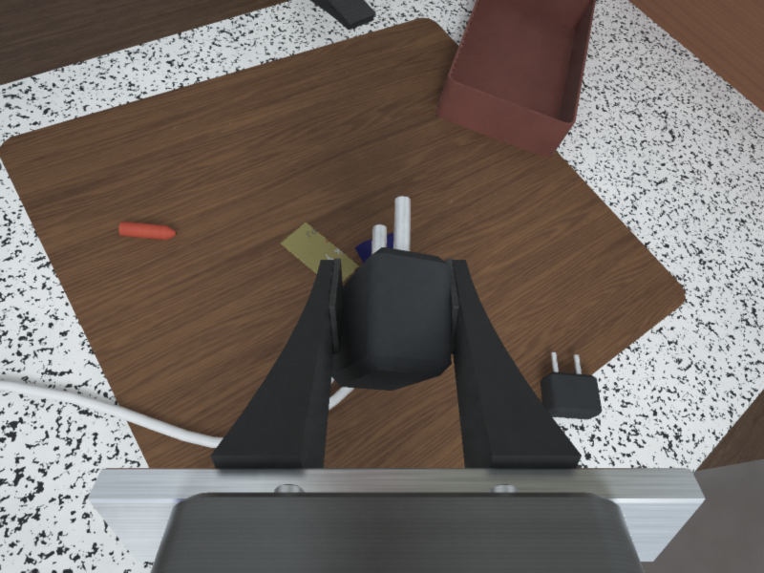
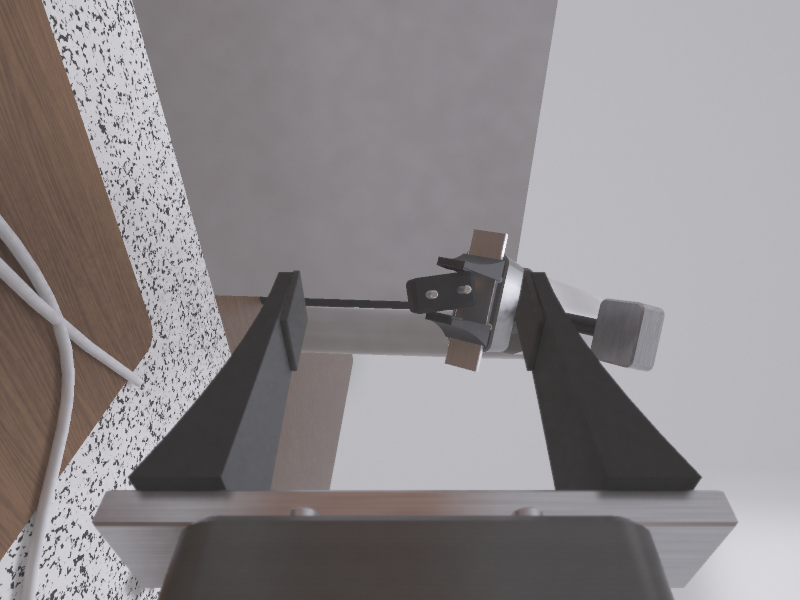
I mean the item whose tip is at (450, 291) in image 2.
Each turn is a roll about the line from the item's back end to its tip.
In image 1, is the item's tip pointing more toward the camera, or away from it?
away

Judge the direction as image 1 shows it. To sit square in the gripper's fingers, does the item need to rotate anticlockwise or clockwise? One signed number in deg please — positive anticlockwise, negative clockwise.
20
